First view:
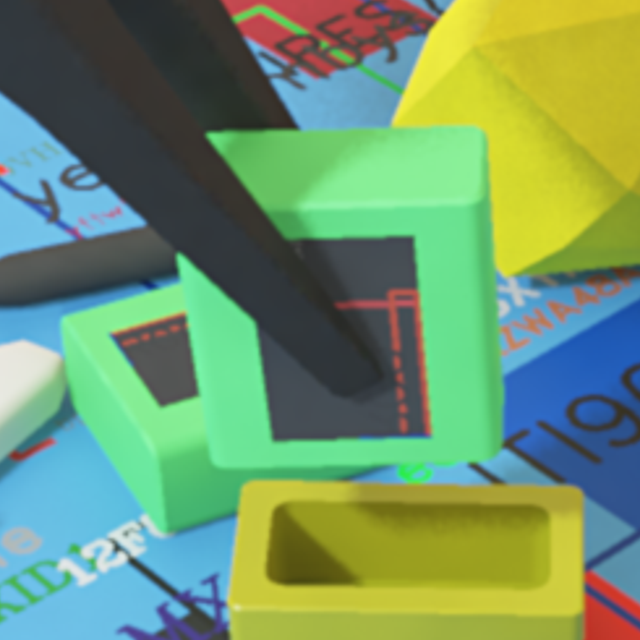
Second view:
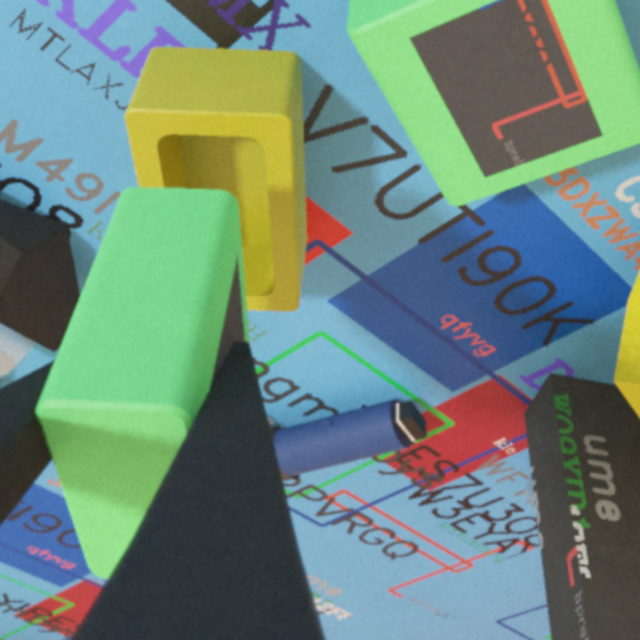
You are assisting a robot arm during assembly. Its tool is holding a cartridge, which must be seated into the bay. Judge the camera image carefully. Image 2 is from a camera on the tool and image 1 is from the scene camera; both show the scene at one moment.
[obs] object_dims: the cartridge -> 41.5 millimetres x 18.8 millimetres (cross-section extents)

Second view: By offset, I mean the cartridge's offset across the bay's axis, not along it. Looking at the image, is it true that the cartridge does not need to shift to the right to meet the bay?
No
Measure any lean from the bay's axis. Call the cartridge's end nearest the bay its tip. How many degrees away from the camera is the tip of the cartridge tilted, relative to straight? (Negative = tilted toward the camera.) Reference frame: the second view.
3°
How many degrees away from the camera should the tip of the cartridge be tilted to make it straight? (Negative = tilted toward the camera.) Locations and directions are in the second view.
-3°
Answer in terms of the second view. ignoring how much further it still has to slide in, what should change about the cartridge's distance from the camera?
make it farther
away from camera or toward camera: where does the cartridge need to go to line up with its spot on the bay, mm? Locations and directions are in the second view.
away from camera, 6.3 mm
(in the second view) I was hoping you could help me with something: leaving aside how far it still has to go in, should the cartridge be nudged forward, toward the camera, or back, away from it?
back
